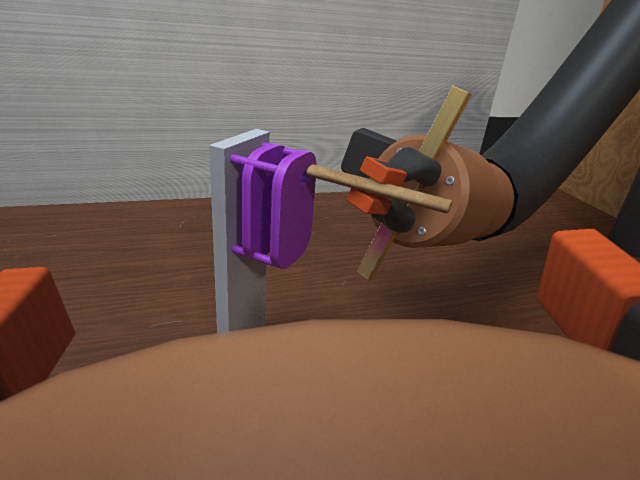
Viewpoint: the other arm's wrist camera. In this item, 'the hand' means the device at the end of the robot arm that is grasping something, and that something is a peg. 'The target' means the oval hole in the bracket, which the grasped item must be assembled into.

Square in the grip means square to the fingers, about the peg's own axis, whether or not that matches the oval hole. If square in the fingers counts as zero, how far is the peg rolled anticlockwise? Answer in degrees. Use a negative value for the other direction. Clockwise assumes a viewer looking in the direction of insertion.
7.5
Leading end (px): (310, 170)
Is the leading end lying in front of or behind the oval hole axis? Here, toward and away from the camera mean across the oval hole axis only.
In front
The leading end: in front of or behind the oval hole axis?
In front
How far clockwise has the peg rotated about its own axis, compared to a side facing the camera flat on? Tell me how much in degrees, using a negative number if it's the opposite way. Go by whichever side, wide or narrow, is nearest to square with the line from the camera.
-16.1
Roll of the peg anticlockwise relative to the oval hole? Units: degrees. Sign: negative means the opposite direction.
-5.9
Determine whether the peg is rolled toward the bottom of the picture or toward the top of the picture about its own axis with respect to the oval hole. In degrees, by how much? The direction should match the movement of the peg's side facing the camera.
5.9° up
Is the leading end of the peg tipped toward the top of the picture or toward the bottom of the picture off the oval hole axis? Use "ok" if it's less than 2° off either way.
ok
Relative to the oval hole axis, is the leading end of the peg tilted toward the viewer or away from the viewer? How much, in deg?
0.6° toward
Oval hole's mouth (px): (305, 177)
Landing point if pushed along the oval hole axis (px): (304, 168)
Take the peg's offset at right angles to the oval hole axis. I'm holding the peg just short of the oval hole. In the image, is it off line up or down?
up
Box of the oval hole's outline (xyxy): [300, 171, 309, 184]
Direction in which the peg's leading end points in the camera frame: [-0.89, -0.29, 0.34]
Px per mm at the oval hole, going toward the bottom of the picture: 1.8
